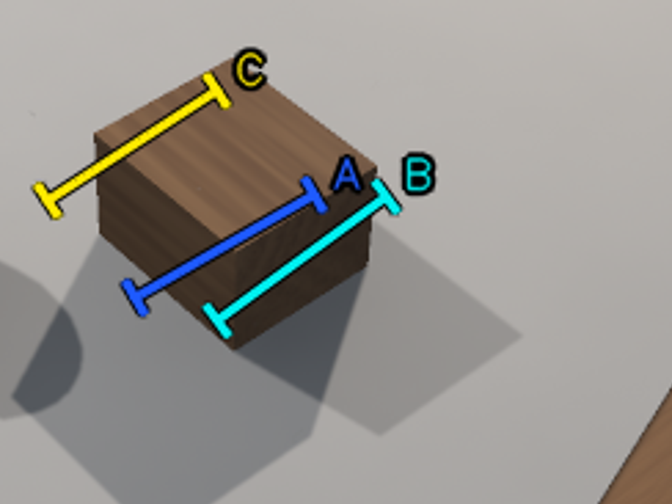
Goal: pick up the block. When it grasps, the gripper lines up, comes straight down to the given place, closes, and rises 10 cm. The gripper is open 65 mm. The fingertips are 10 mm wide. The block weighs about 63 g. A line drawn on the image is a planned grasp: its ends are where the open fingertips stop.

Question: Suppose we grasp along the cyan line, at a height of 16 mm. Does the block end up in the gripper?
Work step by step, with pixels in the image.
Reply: Open fingertips: [217, 320] and [386, 196]
Way in: clear.
The fingers overlap it by 22 mm from their tips.
Width at the pads: 48 mm
Once gripped, the pads press on it head-on.
Weight: about 63 g
Center of mass: [233, 200], 27 mm horizontally from the middle of where it's gripped
The pads can hold that.
Answer: Yes.
